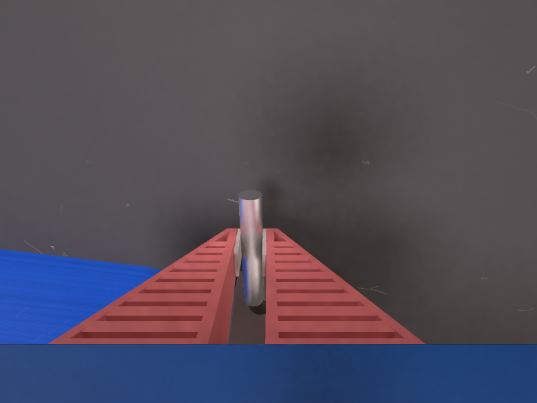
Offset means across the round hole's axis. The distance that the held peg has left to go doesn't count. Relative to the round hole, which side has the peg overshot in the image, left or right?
Left
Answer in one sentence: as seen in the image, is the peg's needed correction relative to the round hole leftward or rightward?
Its needed correction is rightward.
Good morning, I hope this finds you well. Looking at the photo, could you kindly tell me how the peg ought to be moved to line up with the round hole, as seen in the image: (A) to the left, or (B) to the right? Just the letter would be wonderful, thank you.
B
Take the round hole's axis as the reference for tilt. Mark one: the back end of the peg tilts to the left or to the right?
left
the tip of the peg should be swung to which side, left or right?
left
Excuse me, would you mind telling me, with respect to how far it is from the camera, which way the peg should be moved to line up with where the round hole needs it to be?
Farther from the camera
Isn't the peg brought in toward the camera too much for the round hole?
Yes
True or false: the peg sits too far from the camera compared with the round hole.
False
